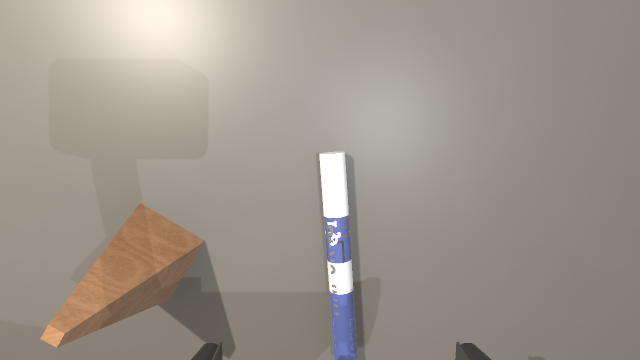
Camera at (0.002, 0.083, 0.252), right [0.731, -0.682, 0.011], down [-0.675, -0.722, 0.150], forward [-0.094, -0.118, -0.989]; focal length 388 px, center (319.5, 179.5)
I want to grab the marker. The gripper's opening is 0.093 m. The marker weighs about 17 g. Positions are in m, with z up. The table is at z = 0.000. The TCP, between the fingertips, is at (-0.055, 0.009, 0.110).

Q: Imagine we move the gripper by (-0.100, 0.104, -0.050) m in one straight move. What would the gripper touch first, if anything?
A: The wooden pyramid
